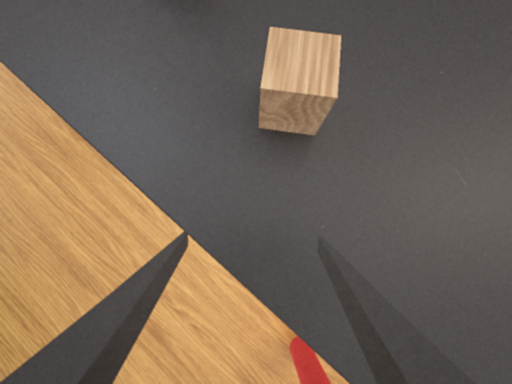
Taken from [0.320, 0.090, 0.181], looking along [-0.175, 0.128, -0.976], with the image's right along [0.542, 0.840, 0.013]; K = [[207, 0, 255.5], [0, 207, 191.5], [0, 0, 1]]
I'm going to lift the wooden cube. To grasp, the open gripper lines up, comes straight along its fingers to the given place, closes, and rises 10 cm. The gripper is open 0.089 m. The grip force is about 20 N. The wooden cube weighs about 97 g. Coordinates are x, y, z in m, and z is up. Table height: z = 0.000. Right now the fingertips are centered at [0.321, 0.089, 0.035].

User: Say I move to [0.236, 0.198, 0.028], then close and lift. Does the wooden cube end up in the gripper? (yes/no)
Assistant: yes

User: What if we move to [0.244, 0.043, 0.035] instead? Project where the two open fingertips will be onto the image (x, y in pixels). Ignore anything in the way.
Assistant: [80, 181] and [203, 185]

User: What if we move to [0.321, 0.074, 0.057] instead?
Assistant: [153, 252] and [308, 258]

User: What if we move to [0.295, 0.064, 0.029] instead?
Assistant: [142, 225] and [266, 229]

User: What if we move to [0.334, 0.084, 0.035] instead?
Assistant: [191, 257] and [323, 262]
